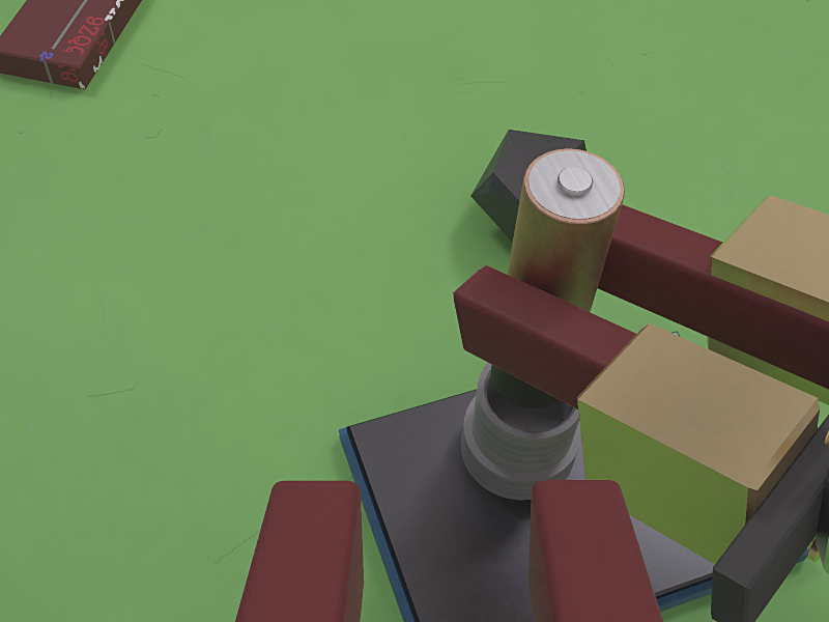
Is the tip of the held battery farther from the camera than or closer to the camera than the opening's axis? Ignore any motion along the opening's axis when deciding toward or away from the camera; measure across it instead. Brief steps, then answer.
Tip at (529, 375), opening at (531, 391)
Gap along the axis ≈ 5.8 mm
Pushed straight in, it lands at (527, 388)
Its miss has a component of 2.3 px farther from the camera
Scale that way ≈ 3.58 px/mm
Offset = 2.3 / 3.58 = 0.6 mm
So: farther
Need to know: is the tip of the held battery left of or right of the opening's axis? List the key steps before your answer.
Tip at (529, 375), opening at (531, 391)
Gap along the axis ≈ 5.8 mm
Pushed straight in, it lands at (527, 388)
Its miss has a component of 4.7 px left
Scale that way ≈ 4.27 px/mm
Offset = 4.7 / 4.27 = 1.1 mm
So: left
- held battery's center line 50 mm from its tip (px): (562, 237)
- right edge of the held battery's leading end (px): (568, 384)
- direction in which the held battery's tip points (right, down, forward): [-0.03, 0.58, 0.81]
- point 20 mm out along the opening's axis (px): (542, 343)
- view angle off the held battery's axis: 33°
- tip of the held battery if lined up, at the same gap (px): (534, 378)
